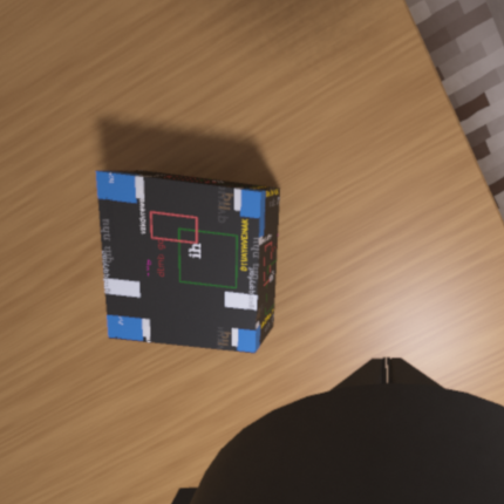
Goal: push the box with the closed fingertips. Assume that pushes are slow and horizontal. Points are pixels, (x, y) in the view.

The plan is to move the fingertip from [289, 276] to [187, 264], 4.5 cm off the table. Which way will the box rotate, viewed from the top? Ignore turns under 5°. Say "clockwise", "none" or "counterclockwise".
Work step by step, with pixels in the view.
In the view, it goes mostly left.
The center of mass is at [197, 260]. Projected to the push's height, it's at [185, 266].
The push's line passes through the center of mass.
Pushing left, through the center of mass, slides it with almost no turn.
Answer: none
